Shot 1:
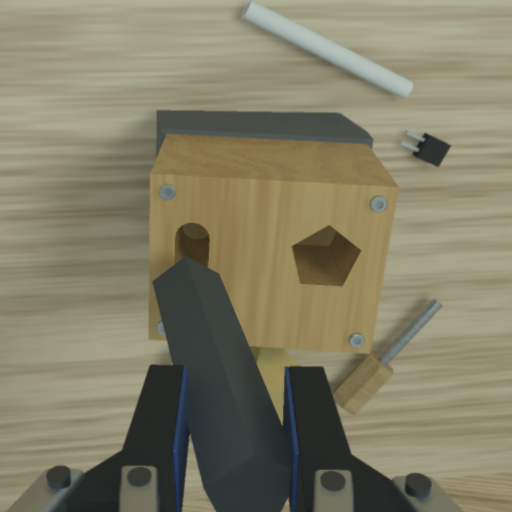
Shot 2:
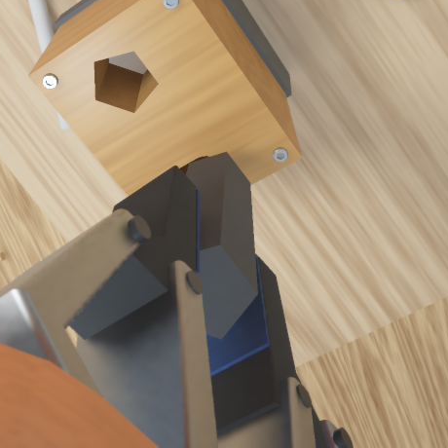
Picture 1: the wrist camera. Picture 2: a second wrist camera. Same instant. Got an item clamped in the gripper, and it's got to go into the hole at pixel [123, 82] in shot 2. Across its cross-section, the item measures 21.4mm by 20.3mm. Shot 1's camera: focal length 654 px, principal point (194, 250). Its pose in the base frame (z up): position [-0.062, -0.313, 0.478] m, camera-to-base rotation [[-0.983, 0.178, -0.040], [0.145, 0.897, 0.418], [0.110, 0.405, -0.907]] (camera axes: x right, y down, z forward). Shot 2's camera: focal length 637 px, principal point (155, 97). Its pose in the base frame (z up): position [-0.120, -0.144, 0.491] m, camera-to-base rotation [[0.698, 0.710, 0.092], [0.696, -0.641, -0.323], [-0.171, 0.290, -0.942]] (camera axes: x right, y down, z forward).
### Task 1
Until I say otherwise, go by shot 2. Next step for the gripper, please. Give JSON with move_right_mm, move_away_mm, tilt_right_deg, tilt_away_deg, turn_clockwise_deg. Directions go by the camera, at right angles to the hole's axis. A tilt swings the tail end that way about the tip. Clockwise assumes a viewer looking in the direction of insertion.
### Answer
{"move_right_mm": -34.7, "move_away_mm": -28.2, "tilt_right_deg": 5, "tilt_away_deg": 15, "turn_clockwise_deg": 4}
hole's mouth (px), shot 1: (324, 258)
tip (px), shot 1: (186, 286)
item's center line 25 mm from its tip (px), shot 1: (201, 334)
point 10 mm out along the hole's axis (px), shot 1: (328, 272)
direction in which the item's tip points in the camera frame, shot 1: [-0.19, -0.50, 0.84]
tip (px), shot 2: (216, 182)
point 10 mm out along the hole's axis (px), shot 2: (119, 95)
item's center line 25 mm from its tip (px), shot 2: (213, 207)
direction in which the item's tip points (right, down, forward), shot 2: [0.13, -0.16, 0.98]
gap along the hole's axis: 10.1 mm
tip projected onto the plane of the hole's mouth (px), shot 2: (216, 166)
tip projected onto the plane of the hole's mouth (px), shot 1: (188, 272)
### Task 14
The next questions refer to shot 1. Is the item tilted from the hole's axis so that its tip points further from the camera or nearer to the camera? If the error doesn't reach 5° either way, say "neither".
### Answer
nearer
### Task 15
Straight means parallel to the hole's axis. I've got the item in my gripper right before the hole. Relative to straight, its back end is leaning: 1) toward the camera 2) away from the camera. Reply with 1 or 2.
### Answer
2
